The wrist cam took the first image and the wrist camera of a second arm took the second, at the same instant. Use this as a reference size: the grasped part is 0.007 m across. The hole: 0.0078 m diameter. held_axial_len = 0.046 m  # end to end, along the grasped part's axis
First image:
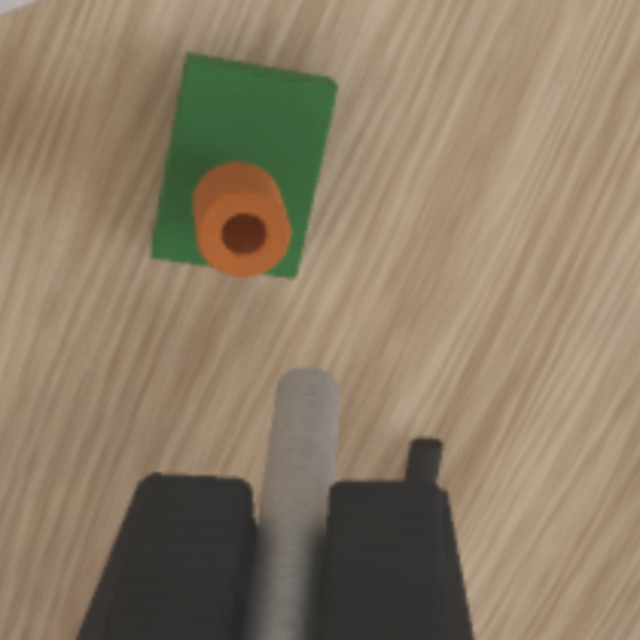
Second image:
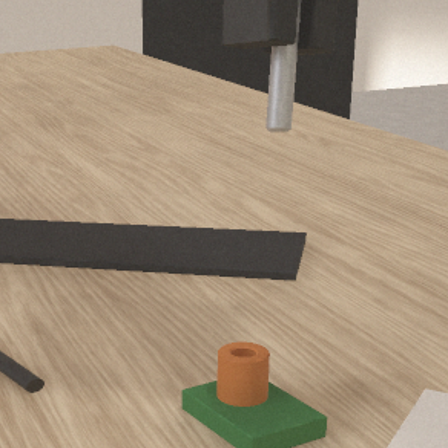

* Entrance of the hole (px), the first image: (243, 235)
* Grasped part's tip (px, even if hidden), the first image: (308, 385)
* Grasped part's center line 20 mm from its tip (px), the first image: (295, 509)
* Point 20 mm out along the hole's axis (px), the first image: (254, 284)
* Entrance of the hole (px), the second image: (243, 351)
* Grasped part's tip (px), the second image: (278, 132)
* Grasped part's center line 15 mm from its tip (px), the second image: (282, 76)
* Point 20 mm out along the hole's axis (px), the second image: (245, 292)
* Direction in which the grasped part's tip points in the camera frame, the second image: [-0.04, 0.98, 0.17]
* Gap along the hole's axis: 71.0 mm
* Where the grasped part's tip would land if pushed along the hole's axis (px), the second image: (268, 363)
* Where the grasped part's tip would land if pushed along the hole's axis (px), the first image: (250, 173)
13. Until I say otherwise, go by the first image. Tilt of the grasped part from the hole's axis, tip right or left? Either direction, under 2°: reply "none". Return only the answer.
Right
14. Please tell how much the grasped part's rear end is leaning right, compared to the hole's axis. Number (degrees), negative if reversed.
-13
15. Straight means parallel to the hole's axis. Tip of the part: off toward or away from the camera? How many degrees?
Toward, 5°
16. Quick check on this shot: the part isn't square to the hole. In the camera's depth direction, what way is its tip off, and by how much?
Toward the camera, 5°
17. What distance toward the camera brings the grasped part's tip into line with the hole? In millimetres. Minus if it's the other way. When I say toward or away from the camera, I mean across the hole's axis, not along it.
-10.8
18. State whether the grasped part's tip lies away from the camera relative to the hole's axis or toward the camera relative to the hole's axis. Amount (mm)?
Toward, 10.8 mm
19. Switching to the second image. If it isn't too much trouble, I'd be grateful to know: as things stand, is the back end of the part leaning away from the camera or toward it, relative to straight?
Away
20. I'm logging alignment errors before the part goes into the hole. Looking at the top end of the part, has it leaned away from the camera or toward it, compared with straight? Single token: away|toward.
away
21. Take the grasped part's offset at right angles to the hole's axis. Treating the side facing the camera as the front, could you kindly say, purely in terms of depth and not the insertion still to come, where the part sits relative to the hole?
In front of it
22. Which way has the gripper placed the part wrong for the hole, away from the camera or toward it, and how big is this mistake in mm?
Toward the camera, 8.4 mm.
